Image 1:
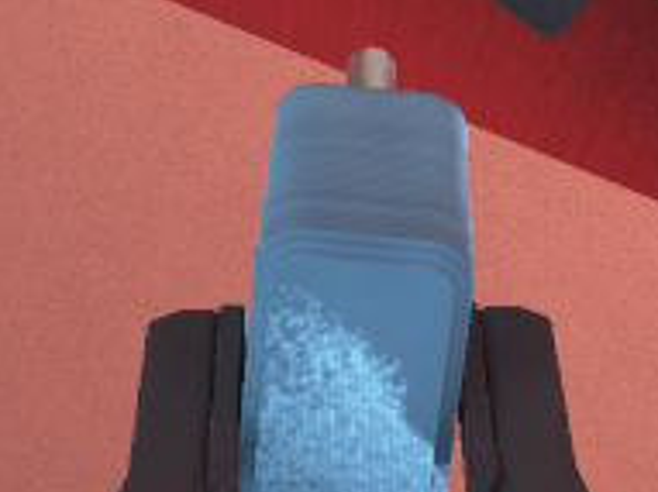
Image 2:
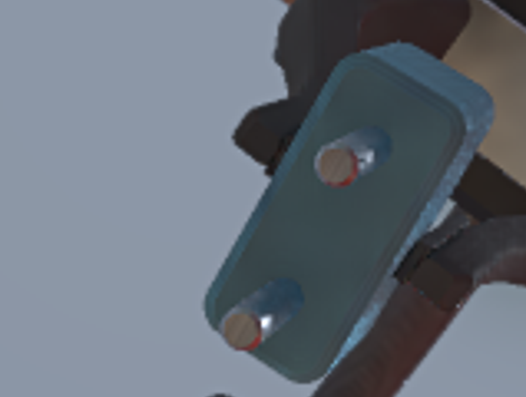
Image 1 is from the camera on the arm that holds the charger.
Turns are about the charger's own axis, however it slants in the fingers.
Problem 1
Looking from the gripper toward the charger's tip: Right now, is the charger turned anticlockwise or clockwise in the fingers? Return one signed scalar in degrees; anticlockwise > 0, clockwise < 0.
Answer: -6.0

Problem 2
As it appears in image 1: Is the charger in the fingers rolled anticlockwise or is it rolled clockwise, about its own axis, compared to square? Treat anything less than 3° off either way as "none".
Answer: Clockwise

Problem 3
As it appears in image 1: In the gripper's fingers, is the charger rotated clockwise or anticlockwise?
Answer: Clockwise

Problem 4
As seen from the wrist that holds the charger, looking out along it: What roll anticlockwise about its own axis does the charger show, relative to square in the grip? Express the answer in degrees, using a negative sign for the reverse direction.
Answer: -6.0
